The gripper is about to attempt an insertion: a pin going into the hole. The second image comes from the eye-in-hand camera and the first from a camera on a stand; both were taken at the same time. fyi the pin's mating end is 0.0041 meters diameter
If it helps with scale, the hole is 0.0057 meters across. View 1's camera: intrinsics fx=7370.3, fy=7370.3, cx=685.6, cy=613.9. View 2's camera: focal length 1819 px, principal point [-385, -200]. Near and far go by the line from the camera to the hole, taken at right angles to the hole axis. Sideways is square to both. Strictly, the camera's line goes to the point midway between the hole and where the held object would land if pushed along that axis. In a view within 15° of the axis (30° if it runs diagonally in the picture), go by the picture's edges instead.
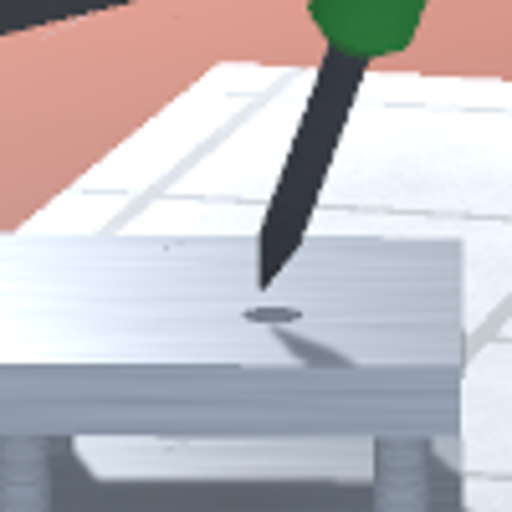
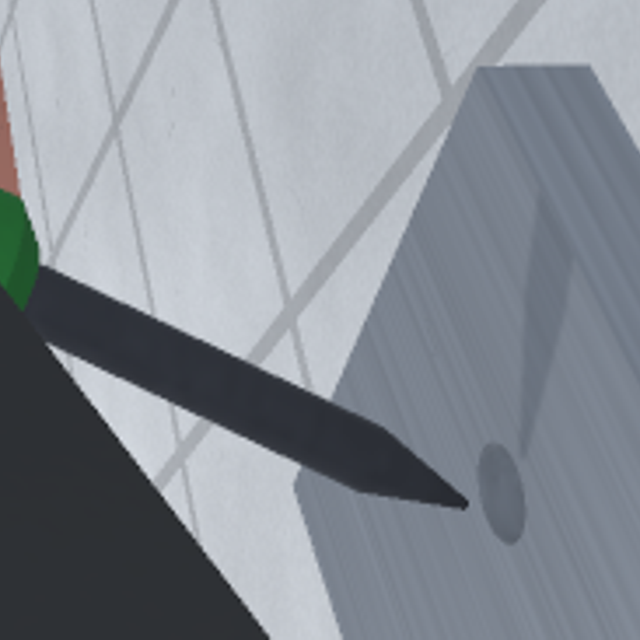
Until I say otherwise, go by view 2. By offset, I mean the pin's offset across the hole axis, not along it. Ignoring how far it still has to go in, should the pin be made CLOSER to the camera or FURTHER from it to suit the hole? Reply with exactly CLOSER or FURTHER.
FURTHER
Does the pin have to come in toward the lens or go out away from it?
out
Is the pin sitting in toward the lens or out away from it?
in
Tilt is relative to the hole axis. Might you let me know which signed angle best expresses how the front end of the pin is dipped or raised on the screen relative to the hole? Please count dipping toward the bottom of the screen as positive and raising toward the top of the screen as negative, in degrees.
+25°
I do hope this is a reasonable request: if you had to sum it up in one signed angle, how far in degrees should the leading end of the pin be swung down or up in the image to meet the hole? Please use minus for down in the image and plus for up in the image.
+25°
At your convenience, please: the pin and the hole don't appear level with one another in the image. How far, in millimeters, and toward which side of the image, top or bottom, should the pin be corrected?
Toward the top, 1 mm
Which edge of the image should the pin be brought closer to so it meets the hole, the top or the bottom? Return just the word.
top
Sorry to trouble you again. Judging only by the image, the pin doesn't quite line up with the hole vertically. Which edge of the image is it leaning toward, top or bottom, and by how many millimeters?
Bottom, 1 mm
